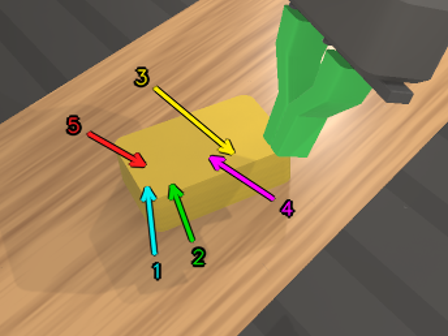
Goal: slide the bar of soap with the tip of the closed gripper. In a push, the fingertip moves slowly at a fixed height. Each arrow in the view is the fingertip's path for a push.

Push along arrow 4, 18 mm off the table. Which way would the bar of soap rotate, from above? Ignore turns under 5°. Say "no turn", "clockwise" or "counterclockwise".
no turn
